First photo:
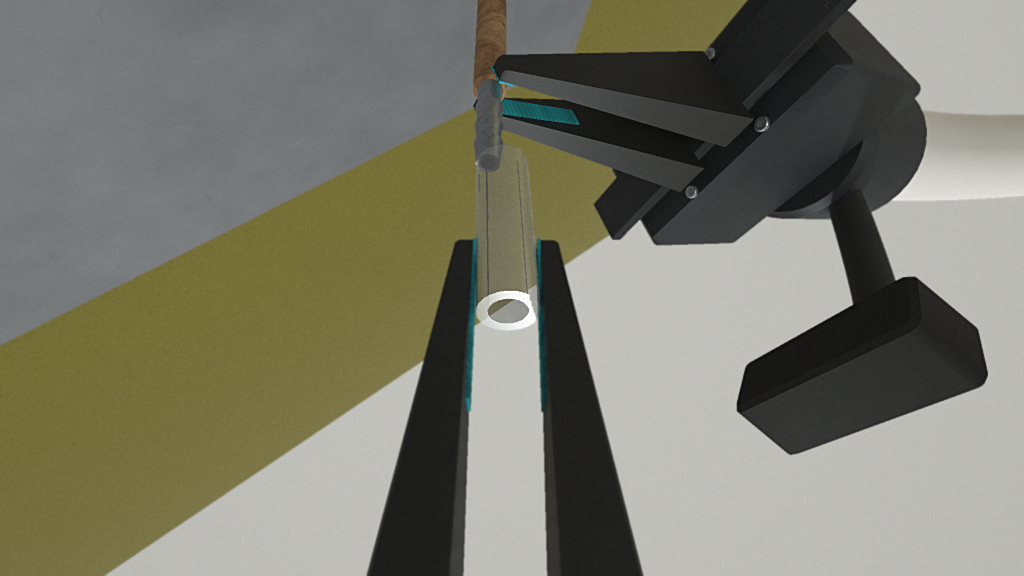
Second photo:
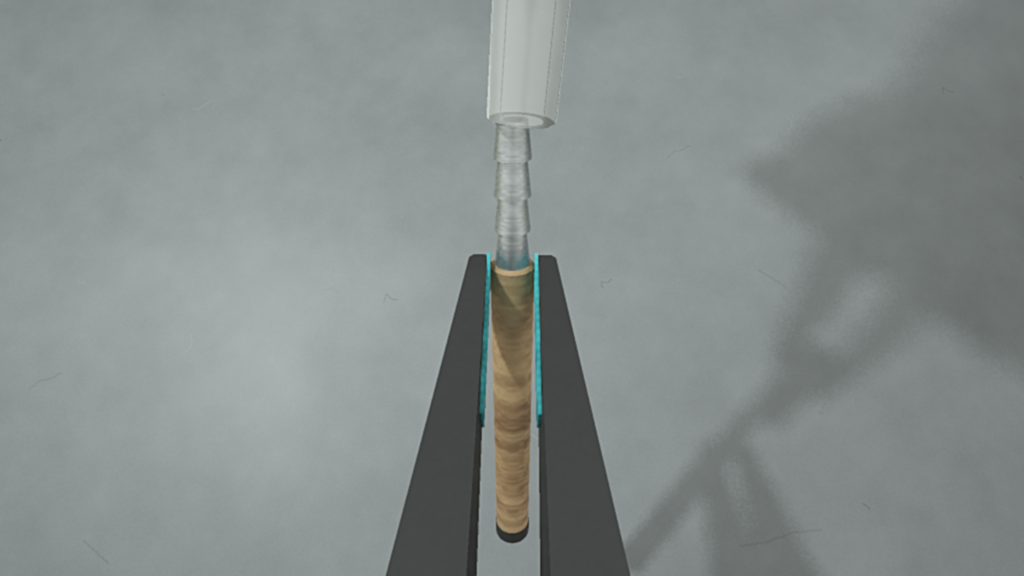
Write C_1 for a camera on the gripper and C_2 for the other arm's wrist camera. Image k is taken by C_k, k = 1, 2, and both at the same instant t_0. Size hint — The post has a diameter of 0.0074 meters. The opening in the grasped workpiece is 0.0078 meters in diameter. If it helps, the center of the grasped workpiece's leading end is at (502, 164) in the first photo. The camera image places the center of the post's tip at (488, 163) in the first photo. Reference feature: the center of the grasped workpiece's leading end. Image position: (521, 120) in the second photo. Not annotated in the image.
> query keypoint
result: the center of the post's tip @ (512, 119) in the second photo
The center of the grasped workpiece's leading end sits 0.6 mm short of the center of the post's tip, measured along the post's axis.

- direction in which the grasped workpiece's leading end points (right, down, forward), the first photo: [-0.04, -0.77, 0.64]
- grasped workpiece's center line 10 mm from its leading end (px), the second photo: (526, 58)
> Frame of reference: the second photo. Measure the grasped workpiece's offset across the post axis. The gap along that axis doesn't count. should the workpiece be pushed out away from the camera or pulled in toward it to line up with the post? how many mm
pushed out away from the camera, 2.9 mm
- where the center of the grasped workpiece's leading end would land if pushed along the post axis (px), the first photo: (502, 163)
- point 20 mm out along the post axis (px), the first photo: (486, 225)
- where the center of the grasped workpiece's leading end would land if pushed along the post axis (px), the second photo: (521, 123)
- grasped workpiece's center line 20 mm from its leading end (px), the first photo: (504, 222)
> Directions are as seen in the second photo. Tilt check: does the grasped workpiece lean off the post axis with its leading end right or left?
left
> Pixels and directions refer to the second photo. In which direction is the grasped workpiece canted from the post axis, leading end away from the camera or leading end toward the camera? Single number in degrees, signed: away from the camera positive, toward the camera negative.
0
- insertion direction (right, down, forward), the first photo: [-0.01, -0.81, 0.58]
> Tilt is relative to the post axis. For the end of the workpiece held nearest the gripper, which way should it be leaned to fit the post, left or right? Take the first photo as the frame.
left
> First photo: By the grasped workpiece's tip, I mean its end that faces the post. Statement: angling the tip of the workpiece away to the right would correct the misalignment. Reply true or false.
true
